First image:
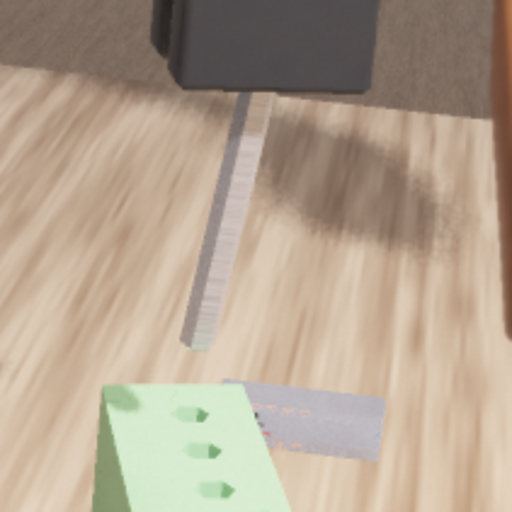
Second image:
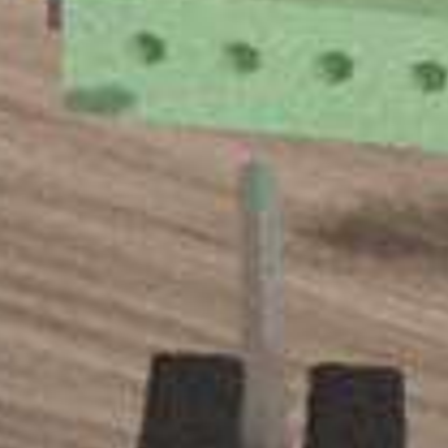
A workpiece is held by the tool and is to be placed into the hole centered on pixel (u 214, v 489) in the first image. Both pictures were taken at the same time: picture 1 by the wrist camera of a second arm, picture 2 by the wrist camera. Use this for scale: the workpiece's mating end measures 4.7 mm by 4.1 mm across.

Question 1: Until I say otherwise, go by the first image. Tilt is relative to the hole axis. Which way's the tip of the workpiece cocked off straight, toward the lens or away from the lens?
Away
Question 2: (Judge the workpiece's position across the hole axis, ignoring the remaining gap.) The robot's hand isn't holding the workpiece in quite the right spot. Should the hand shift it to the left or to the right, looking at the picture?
It should shift it to the right.
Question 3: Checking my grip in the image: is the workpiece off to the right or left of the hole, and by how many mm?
Left, 4.0 mm
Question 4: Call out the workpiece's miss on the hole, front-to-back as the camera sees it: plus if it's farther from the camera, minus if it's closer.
+7.2 mm
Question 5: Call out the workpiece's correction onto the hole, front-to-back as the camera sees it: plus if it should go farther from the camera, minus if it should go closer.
-7.2 mm
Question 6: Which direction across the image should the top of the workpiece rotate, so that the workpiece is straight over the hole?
Left
